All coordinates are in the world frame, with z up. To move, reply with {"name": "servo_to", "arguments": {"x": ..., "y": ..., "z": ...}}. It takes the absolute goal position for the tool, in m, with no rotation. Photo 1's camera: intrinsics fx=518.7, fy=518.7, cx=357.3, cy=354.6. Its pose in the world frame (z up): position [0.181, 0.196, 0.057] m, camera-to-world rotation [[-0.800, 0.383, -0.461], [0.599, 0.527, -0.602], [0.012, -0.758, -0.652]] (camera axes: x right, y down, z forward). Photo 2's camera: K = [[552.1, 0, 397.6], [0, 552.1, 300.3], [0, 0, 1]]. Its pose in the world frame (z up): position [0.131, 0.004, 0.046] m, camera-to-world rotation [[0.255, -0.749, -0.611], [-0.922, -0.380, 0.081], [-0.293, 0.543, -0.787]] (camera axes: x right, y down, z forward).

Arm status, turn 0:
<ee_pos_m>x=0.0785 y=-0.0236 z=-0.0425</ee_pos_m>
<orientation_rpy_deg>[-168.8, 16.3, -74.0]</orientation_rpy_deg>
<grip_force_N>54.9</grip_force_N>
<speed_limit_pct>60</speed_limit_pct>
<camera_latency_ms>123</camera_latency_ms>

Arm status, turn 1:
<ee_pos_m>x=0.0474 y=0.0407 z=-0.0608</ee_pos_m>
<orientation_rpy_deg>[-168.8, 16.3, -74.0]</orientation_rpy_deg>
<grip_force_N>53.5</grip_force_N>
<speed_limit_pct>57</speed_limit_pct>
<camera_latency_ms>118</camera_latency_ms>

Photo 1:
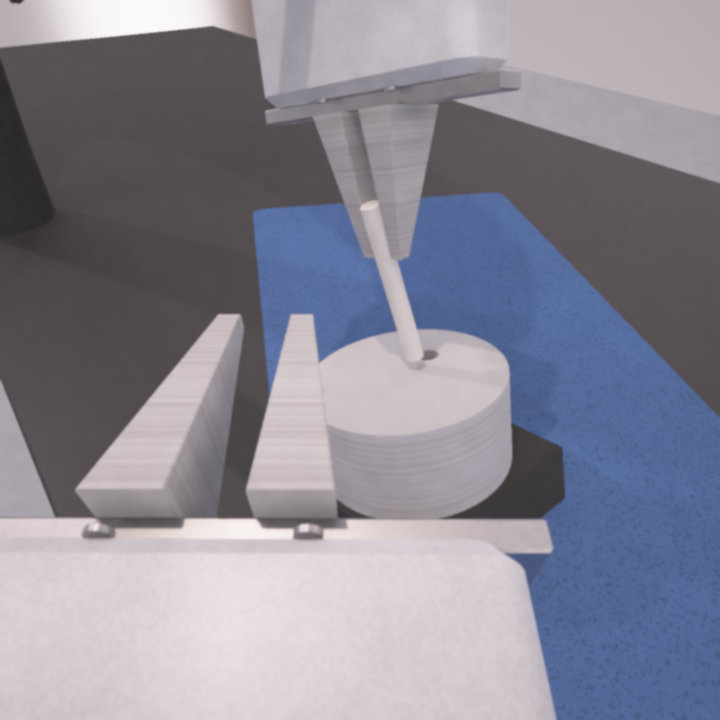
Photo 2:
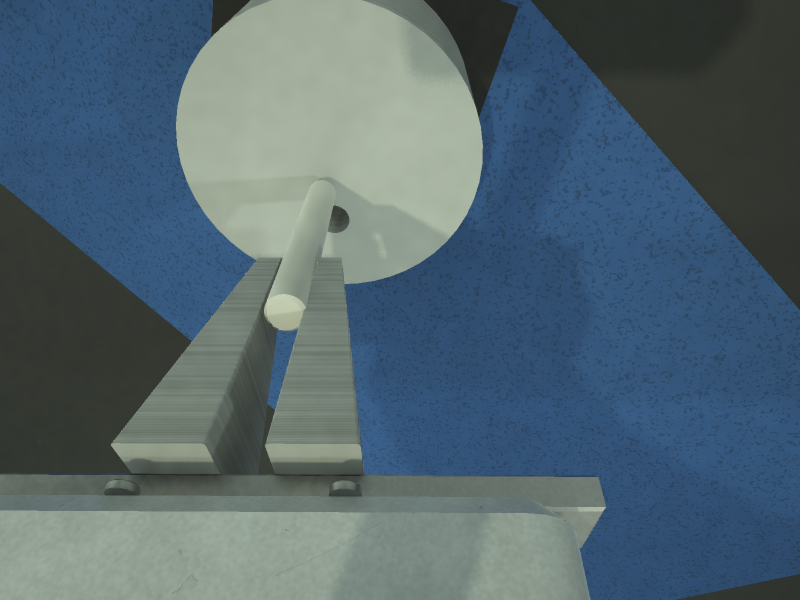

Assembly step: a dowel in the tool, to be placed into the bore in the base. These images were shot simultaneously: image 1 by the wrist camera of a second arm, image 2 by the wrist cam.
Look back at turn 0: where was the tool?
x=0.0785 y=-0.0236 z=-0.0425

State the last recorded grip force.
53.5 N
